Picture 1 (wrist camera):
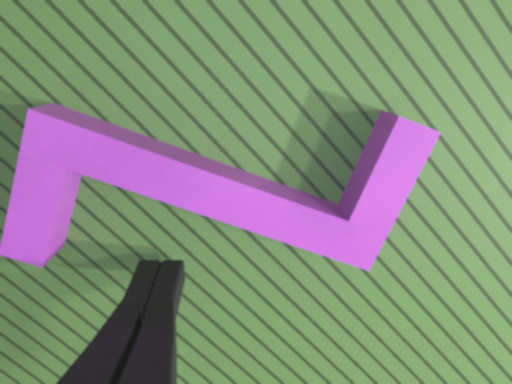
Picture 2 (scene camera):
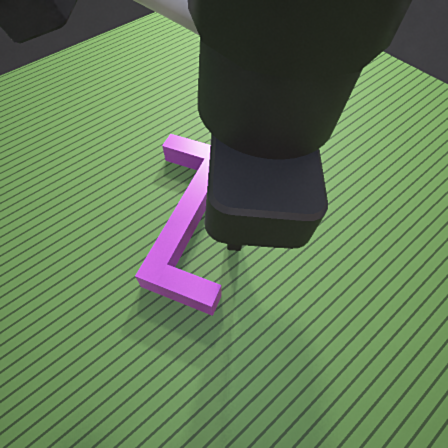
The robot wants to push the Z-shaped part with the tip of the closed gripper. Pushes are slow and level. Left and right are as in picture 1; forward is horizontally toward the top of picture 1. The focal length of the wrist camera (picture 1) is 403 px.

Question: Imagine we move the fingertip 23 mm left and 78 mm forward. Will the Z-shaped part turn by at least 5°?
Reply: Yes
